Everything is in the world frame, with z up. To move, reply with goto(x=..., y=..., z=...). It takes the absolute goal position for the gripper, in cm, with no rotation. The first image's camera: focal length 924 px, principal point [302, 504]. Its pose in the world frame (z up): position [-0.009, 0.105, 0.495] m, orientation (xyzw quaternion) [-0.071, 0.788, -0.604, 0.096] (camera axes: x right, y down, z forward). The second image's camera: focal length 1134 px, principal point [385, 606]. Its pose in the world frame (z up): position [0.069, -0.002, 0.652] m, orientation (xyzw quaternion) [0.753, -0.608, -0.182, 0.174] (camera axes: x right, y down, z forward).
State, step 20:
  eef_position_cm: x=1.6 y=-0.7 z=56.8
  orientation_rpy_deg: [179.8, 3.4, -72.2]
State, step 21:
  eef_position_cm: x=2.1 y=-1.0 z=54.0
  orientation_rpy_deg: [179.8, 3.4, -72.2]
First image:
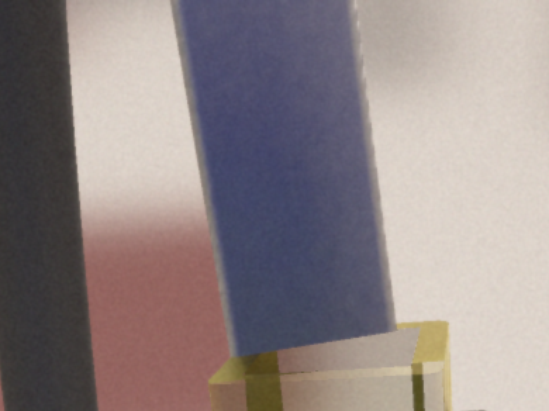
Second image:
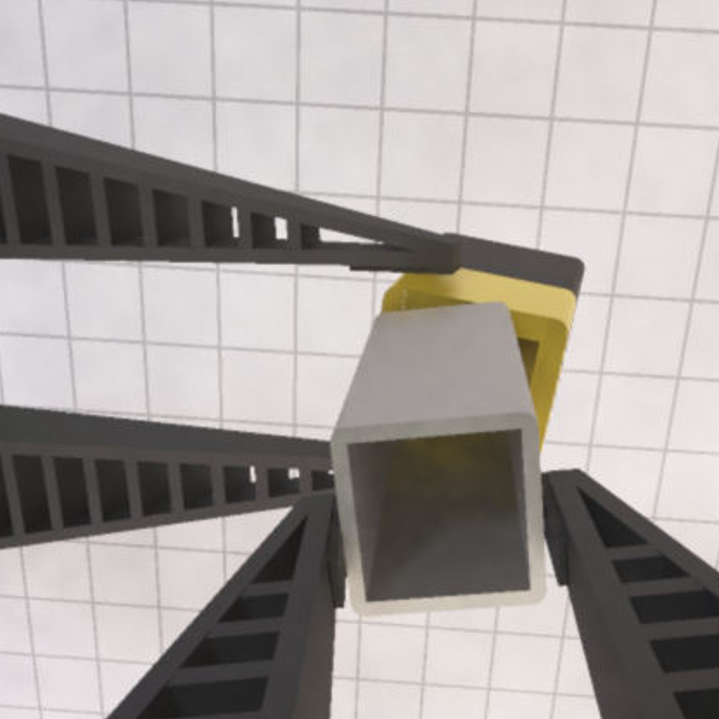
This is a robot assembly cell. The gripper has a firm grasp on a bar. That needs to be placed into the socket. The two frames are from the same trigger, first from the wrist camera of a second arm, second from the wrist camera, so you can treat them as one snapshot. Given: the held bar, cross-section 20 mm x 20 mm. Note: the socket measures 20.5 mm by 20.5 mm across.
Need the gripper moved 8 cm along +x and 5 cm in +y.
goto(x=10.1, y=4.0, z=54.0)
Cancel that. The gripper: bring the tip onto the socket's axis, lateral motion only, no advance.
goto(x=1.8, y=-1.3, z=54.0)
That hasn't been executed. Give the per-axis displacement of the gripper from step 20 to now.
x=0.5 y=-0.3 z=-2.8
